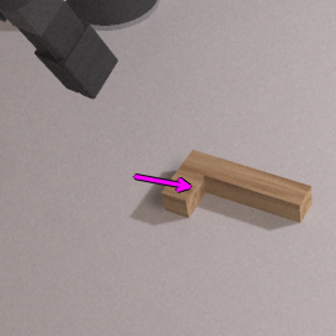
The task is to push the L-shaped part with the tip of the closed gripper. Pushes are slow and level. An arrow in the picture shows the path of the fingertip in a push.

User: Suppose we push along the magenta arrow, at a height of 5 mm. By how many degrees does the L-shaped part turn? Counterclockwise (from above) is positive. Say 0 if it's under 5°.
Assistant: 0
